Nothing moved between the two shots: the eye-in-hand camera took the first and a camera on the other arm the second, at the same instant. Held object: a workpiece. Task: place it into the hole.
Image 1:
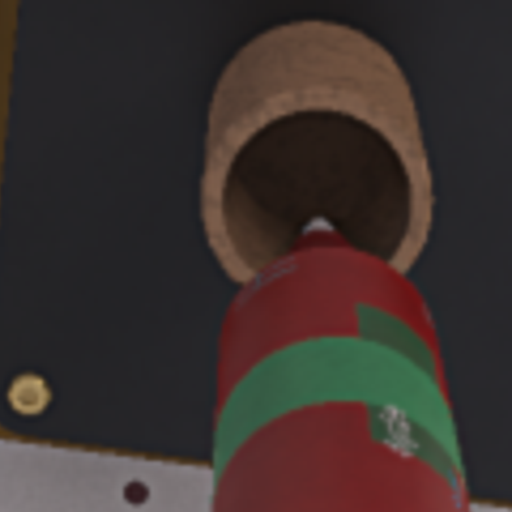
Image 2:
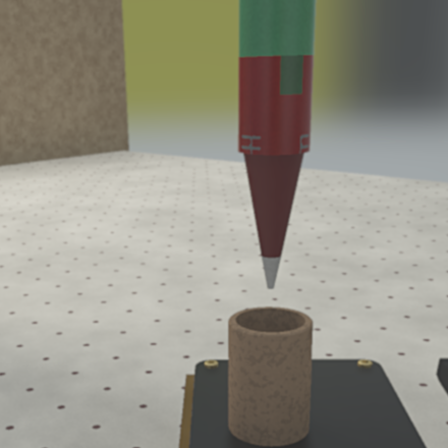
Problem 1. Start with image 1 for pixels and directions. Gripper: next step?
It's lined up and straight, so slide it straight in.
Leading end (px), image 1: [318, 228]
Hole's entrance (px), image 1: [317, 204]
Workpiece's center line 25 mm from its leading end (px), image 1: [324, 313]
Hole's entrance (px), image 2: [270, 319]
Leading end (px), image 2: [270, 288]
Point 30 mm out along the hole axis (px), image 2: [272, 207]
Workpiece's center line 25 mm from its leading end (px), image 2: [272, 192]
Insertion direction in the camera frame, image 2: [0.03, 0.95, 0.32]
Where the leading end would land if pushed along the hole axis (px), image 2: [270, 319]
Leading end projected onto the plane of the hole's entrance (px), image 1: [317, 203]
